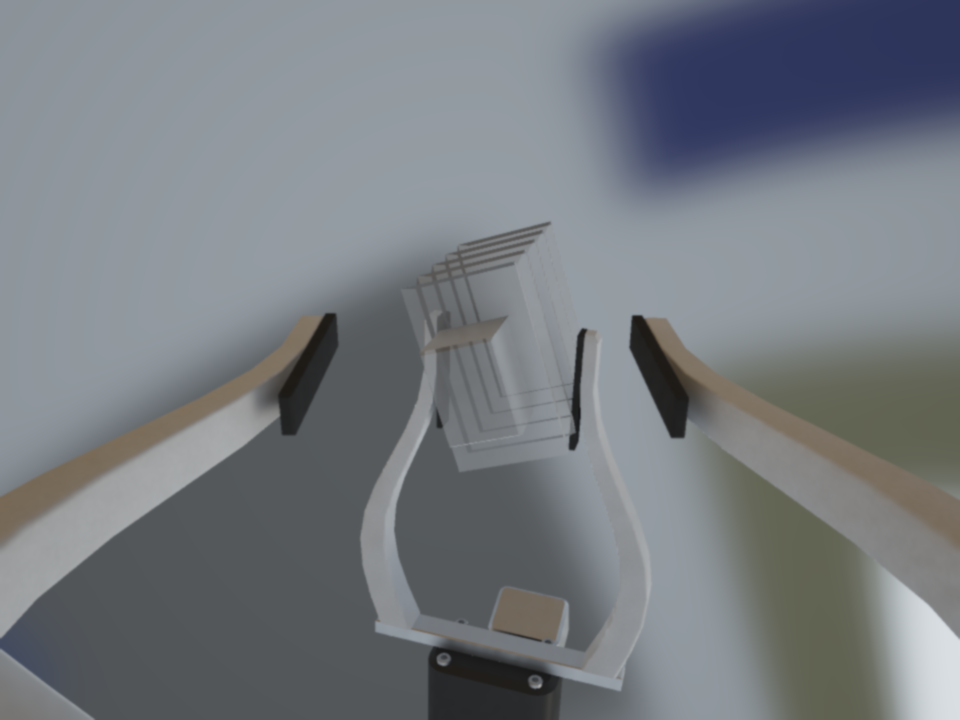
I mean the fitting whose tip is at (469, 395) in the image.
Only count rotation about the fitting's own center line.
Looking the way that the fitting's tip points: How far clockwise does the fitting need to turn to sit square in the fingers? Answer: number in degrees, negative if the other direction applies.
-19
